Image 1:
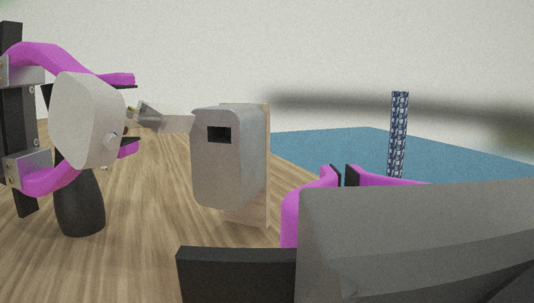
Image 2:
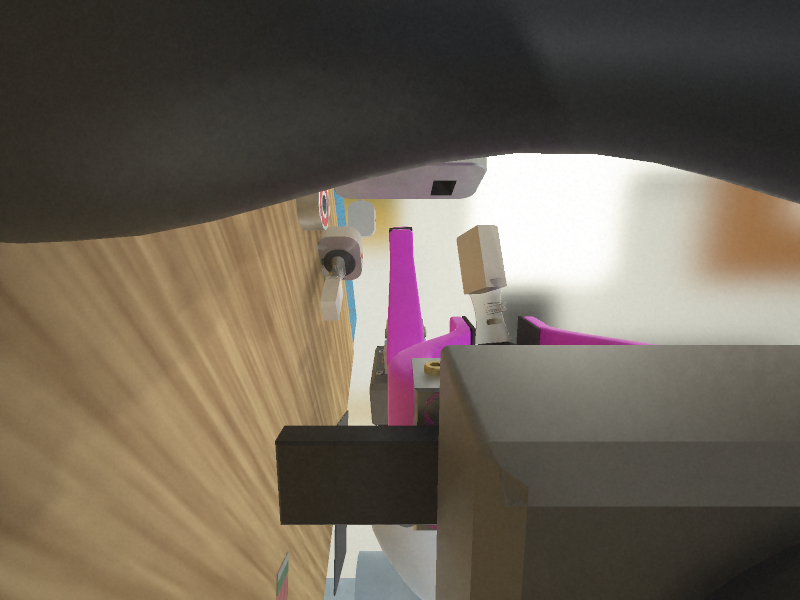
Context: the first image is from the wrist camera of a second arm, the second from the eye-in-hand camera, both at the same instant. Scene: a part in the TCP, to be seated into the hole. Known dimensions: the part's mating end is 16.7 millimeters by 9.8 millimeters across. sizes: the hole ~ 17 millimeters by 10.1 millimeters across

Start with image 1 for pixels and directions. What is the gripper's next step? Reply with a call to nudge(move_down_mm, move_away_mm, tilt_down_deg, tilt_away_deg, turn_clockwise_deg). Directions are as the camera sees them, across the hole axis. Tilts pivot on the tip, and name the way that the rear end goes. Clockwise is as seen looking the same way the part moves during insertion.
nudge(14.4, -6.2, 7, -1, -22)
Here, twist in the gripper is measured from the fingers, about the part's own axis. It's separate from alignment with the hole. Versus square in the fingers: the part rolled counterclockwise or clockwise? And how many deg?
Clockwise, 22°
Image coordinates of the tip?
(183, 117)
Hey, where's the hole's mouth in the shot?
(218, 134)
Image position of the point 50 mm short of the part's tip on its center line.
(108, 117)
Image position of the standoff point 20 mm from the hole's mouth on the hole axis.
(200, 140)
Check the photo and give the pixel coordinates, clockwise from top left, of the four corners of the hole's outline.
(207, 126), (230, 127), (231, 143), (207, 142)
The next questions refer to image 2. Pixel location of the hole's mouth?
(442, 188)
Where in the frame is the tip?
(476, 231)
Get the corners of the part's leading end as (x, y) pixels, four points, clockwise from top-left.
(457, 237), (477, 224), (496, 225), (474, 237)
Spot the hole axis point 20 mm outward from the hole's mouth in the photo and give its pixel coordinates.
(443, 231)
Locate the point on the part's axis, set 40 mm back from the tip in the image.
(489, 325)
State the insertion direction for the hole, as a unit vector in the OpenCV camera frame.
[0.00, -1.00, 0.09]
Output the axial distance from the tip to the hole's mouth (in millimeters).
22.6 mm
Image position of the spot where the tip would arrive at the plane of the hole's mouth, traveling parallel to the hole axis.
(475, 179)
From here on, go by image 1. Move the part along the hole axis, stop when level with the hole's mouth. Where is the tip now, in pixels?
(205, 113)
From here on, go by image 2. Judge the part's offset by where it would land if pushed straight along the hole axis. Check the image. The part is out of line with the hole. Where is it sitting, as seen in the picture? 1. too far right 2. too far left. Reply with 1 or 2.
1
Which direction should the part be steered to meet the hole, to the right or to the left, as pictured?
It should be steered to the left.
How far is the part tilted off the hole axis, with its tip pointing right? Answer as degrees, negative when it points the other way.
-7
